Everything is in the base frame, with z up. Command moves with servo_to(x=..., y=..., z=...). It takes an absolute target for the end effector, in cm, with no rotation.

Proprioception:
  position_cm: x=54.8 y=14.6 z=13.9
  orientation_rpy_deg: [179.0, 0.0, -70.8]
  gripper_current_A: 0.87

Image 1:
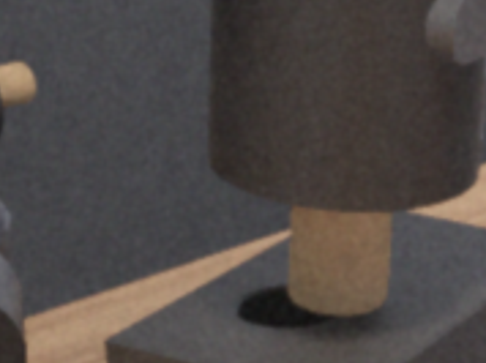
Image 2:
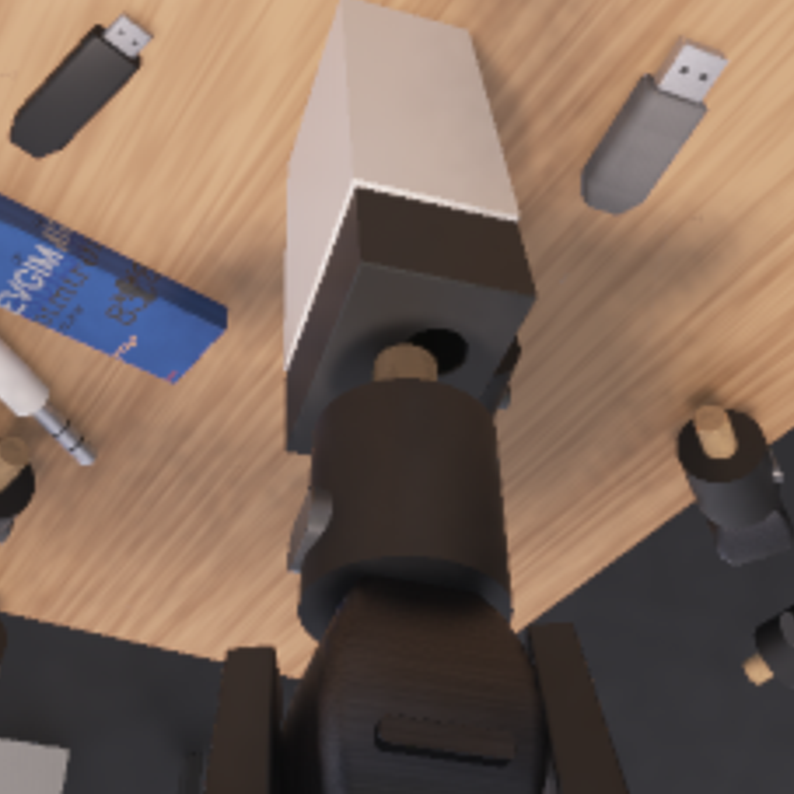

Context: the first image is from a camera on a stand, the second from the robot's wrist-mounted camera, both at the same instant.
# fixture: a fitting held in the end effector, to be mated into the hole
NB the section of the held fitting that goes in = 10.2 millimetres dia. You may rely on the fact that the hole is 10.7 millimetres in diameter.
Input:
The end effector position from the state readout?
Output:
x=54.8 y=14.6 z=13.9

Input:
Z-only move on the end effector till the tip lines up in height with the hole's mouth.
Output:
servo_to(x=54.8, y=14.6, z=13.8)

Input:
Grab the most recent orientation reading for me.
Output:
[179.0, 0.0, -70.8]
